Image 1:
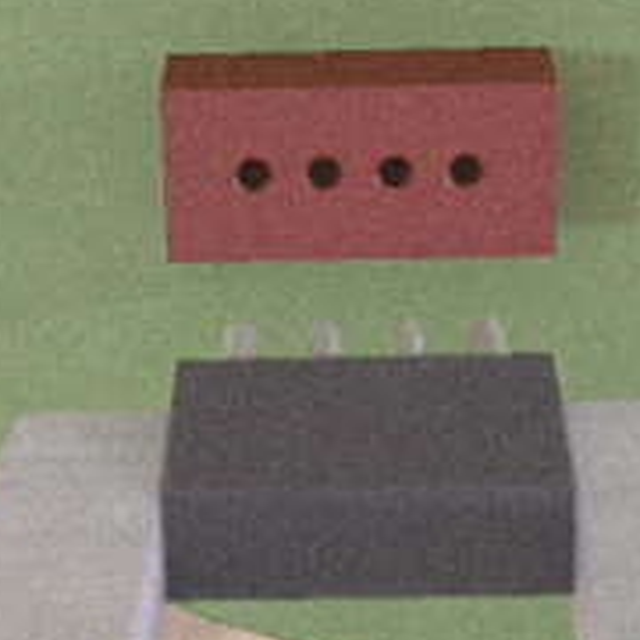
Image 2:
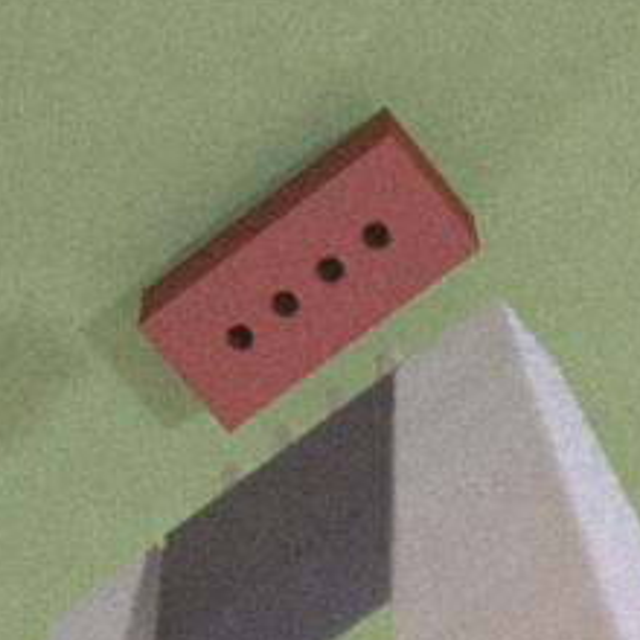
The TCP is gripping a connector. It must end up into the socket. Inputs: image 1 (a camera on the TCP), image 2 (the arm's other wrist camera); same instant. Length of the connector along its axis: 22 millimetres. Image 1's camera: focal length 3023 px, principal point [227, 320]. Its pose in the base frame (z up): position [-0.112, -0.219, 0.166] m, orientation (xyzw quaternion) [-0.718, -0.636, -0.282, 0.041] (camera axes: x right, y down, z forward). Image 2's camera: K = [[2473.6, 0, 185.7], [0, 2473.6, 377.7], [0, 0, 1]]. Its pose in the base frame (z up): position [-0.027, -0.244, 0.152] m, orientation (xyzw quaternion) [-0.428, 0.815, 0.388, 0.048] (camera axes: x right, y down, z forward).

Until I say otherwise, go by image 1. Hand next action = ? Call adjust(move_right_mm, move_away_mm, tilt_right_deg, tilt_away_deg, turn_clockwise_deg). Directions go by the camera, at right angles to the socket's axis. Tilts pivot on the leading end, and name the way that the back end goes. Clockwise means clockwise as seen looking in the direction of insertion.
adjust(0.0, -0.1, 0, 0, 0)
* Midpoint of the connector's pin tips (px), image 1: [363, 333]
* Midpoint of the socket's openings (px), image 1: [359, 174]
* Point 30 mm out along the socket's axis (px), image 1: [363, 404]
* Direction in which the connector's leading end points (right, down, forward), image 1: [0.03, -0.35, 0.94]
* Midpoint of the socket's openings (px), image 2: [307, 288]
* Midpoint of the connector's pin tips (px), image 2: [309, 418]
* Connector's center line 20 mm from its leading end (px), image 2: [314, 583]
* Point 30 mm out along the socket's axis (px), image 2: [313, 482]
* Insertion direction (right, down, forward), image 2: [0.04, -0.35, 0.93]
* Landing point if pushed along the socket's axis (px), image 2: [305, 286]
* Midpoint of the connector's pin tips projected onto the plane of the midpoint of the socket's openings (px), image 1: [360, 177]
